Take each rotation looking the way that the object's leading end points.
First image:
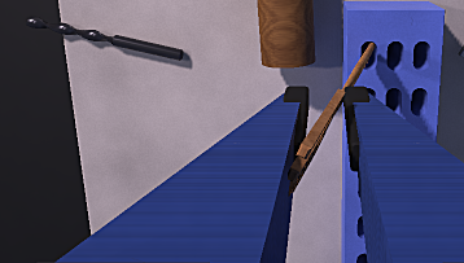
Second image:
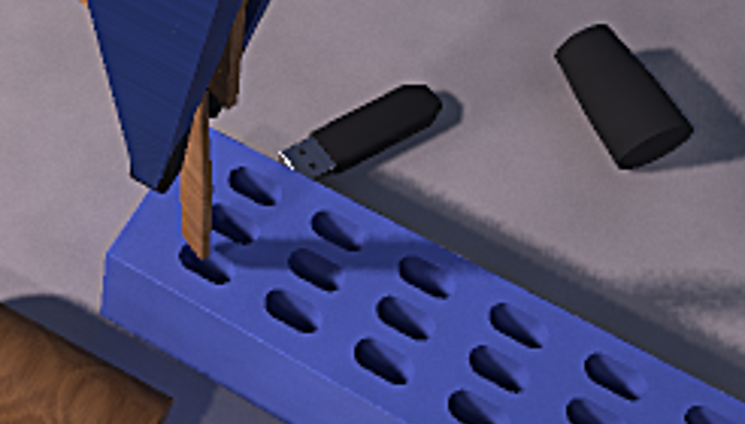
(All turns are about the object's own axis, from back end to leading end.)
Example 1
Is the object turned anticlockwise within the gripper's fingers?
No

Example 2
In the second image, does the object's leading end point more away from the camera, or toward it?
Away

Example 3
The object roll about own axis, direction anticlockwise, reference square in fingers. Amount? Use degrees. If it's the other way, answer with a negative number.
-24
